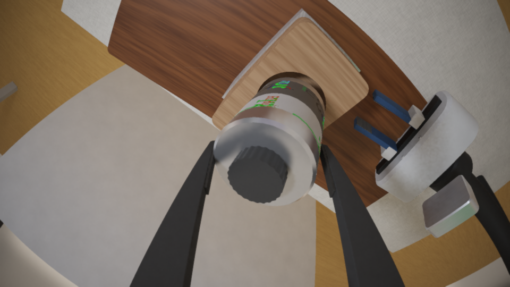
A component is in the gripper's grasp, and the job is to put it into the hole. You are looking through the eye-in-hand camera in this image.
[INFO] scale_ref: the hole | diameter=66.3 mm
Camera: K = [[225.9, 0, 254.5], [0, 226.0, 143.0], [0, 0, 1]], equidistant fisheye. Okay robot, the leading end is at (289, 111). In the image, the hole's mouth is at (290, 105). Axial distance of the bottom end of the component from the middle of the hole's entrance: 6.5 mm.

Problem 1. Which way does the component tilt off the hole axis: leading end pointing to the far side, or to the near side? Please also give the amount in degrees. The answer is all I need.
Far side, 4 deg
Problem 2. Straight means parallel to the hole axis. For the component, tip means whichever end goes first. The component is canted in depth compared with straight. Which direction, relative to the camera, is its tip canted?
Away from the camera
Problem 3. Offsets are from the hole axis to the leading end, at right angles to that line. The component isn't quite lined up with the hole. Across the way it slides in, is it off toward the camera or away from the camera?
away
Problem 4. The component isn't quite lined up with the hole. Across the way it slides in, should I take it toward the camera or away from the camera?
toward
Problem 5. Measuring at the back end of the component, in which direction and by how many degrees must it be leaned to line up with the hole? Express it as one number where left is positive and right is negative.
-9°
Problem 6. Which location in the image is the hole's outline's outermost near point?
(292, 71)
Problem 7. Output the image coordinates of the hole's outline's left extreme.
(255, 102)
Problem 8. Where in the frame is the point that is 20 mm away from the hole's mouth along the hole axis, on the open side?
(289, 116)
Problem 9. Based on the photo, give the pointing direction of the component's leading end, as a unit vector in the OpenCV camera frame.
[0.32, -0.50, 0.80]
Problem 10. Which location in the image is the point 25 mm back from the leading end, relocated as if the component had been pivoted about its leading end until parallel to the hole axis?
(288, 125)
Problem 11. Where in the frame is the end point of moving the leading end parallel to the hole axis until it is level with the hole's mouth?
(289, 107)
